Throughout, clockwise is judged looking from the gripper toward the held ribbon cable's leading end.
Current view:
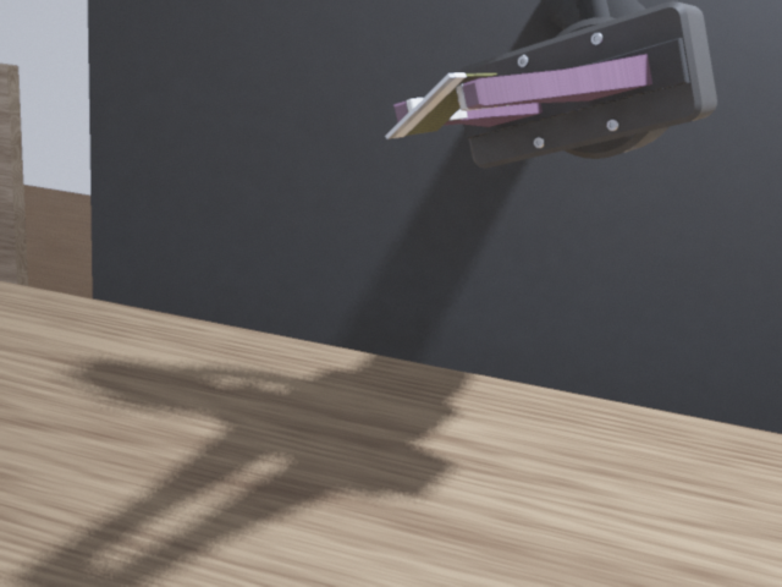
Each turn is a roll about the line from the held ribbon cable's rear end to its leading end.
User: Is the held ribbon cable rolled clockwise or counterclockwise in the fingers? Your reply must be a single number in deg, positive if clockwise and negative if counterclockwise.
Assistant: 25.2
